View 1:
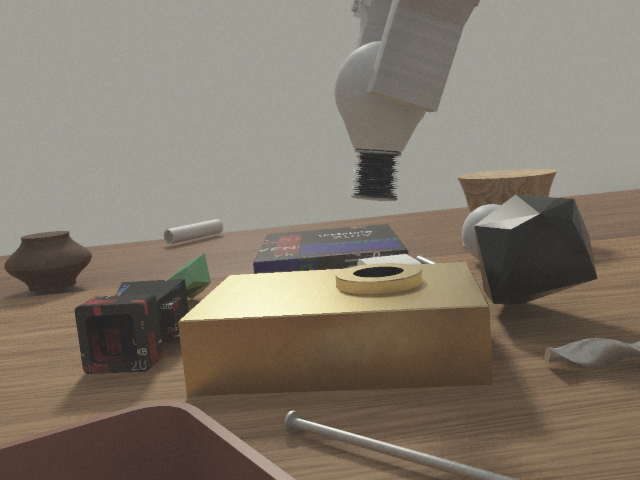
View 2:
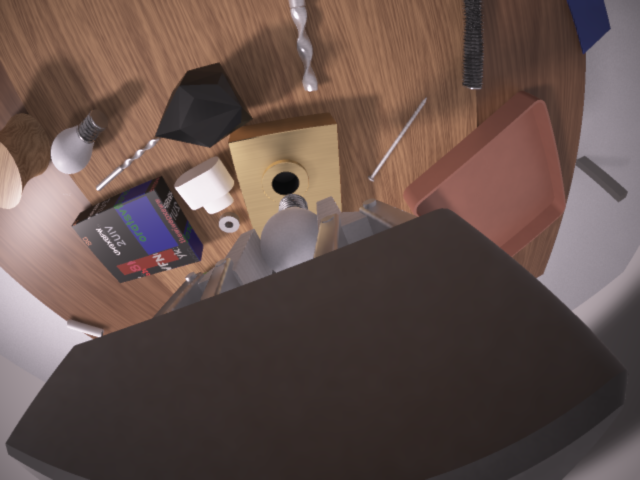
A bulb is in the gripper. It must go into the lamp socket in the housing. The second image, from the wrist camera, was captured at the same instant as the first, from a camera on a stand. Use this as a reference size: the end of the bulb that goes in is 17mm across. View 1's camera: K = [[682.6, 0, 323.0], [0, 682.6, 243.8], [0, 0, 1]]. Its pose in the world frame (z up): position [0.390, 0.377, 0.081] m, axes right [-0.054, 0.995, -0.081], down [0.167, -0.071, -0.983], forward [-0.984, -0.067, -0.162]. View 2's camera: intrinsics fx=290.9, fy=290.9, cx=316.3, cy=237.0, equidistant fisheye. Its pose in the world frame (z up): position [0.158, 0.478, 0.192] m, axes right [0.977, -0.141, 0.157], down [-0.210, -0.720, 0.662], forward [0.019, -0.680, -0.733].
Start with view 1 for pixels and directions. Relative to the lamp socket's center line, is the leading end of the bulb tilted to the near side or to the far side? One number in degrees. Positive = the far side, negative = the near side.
-2

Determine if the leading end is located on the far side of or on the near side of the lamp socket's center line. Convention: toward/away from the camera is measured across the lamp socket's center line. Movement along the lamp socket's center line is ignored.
near side

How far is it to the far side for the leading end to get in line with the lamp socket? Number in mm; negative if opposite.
2.6

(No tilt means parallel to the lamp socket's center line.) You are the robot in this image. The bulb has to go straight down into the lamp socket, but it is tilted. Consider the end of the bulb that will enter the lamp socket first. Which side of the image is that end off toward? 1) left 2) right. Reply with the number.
1

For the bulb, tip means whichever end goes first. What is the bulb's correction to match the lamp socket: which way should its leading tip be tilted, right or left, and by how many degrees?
Right, 8 degrees
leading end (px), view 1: [374, 199]
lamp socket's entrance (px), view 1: [378, 271]
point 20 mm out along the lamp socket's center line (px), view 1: [374, 216]
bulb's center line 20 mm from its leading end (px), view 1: [378, 141]
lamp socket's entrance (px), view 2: [285, 183]
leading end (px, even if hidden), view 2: [293, 206]
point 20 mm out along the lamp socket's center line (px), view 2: [287, 201]
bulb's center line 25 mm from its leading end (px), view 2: [294, 229]
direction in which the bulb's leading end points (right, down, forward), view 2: [-0.10, -0.56, 0.83]
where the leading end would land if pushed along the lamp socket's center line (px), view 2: [289, 182]
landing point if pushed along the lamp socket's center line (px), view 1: [379, 273]
